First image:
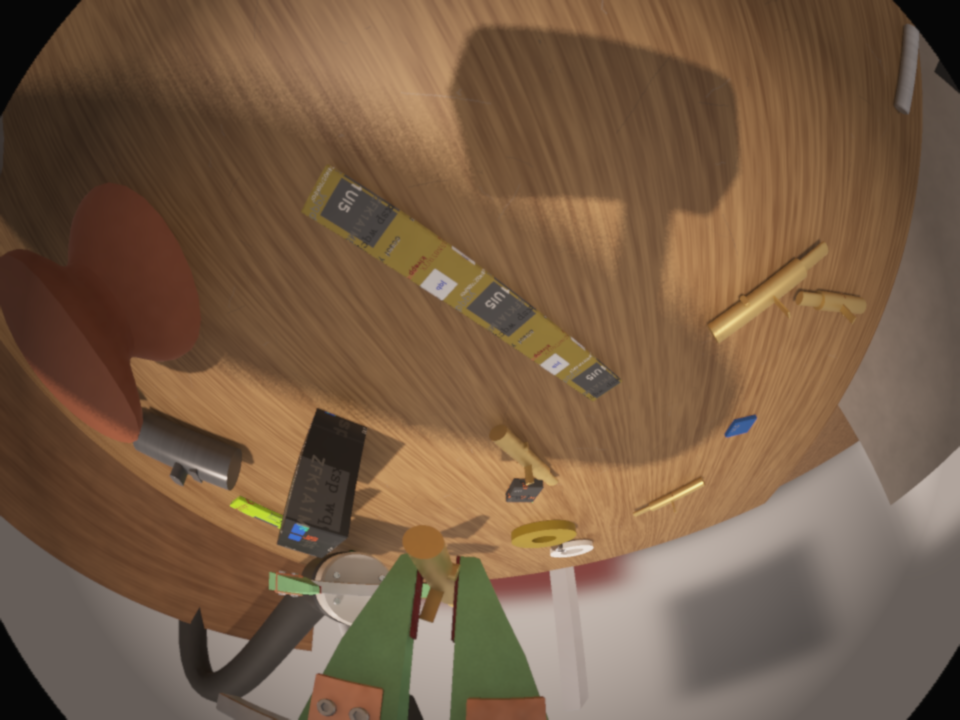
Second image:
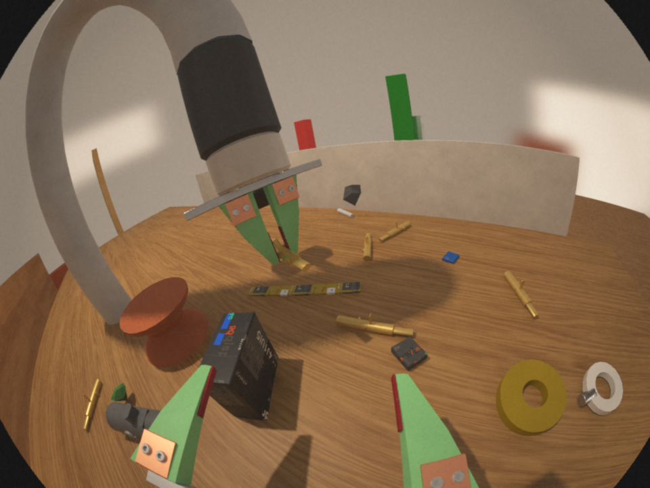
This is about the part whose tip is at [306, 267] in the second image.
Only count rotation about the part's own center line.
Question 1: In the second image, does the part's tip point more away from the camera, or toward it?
Toward
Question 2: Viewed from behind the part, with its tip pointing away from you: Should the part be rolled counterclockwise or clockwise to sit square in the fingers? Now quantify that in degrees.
Counterclockwise, 14°
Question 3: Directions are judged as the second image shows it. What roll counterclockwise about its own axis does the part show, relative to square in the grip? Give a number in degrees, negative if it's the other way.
14
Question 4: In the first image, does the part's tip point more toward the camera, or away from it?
Away
